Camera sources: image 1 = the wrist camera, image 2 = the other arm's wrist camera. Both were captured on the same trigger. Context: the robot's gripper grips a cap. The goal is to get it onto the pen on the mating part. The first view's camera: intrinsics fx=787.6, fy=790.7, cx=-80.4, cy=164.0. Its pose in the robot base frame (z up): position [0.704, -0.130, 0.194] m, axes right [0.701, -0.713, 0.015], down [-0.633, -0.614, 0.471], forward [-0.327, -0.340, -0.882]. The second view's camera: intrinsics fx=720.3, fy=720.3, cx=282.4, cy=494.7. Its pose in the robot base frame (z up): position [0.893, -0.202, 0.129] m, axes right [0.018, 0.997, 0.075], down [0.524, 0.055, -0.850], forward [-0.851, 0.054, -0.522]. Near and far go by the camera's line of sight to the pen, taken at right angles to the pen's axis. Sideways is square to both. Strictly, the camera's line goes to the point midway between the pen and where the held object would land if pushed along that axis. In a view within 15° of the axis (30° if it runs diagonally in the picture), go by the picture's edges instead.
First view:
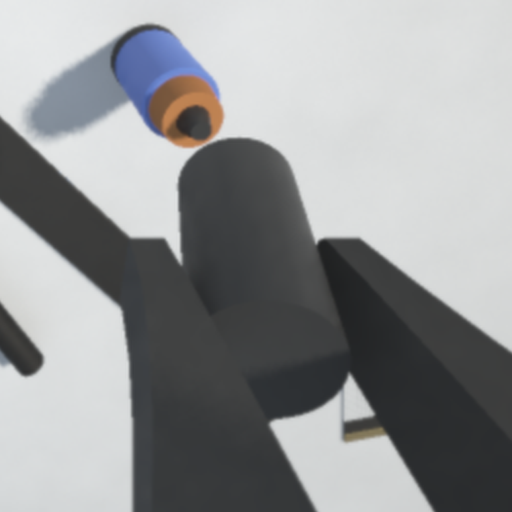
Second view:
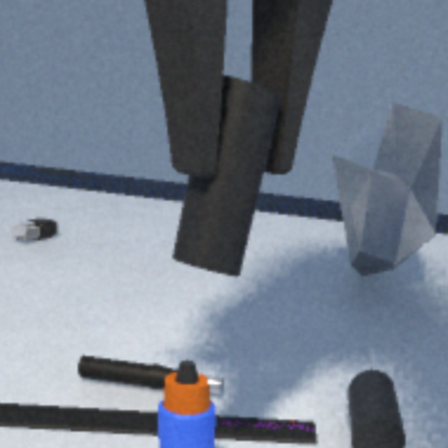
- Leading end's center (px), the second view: (206, 267)
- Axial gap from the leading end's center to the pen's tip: 27.2 mm
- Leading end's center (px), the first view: (234, 185)
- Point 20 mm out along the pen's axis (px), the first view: (238, 180)
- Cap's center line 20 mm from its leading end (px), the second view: (222, 189)
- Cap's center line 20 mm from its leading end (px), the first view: (246, 251)
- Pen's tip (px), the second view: (187, 362)
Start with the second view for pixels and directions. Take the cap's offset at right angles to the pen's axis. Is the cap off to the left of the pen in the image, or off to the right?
It's off to the right.
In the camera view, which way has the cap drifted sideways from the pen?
To the right
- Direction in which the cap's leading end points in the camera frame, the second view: [-0.25, 0.91, 0.33]
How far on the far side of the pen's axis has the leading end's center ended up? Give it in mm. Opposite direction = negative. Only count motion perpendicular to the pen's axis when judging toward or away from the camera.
0.2
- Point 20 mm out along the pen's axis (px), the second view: (187, 293)
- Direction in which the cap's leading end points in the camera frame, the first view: [0.25, -0.46, 0.85]
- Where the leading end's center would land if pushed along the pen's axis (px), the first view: (185, 118)
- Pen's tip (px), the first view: (201, 131)
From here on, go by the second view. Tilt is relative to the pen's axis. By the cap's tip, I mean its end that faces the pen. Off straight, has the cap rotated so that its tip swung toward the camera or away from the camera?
Toward the camera
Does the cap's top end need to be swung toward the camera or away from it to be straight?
The top end needs to be swung toward the camera.
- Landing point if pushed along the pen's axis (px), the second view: (204, 363)
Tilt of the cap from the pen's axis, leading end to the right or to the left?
Left
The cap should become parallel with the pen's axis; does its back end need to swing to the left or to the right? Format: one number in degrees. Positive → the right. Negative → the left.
-11.6
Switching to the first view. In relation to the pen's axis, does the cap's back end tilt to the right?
No
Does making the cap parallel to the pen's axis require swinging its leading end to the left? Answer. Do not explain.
Yes
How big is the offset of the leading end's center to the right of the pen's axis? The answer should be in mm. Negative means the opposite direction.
-1.0
